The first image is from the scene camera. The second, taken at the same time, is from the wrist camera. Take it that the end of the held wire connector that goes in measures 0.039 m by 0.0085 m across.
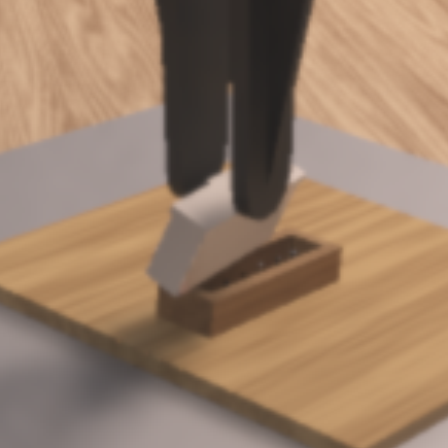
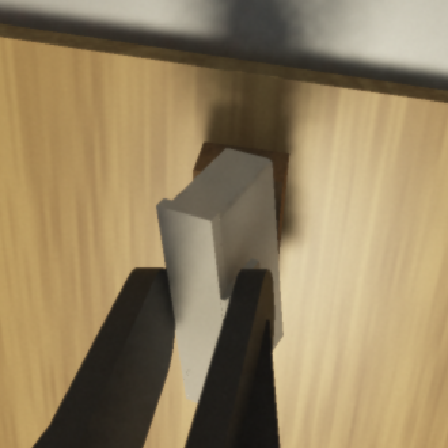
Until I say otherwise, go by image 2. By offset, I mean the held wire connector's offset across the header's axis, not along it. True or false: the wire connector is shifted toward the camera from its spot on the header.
True
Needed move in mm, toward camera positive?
-10.4 mm
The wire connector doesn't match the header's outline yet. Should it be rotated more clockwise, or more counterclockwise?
It should be rotated more clockwise.
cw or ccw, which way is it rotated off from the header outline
ccw
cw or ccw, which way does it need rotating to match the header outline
cw
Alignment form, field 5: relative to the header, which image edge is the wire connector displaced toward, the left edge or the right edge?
Right edge
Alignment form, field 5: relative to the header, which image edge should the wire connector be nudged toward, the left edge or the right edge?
Left edge
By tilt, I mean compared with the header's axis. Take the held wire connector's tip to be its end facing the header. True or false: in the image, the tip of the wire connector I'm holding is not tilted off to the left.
True
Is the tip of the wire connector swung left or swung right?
It's swung right.
